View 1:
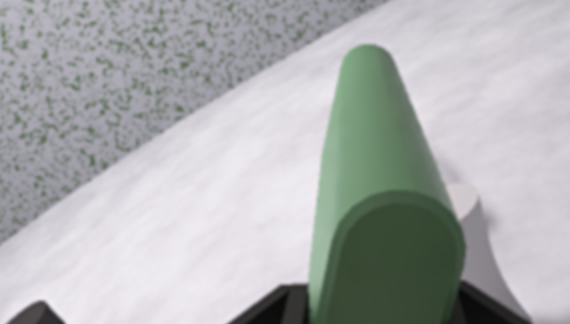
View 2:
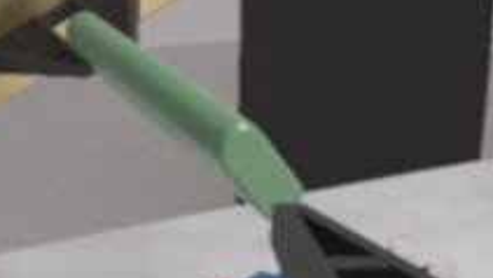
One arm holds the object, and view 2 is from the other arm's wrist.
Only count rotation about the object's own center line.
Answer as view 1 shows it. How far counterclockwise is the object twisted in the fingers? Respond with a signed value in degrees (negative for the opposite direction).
-13

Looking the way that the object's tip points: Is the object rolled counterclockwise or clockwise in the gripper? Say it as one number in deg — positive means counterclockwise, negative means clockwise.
-13

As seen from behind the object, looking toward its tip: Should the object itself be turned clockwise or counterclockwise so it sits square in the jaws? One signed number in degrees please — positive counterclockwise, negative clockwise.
13

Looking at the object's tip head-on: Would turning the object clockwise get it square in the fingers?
yes
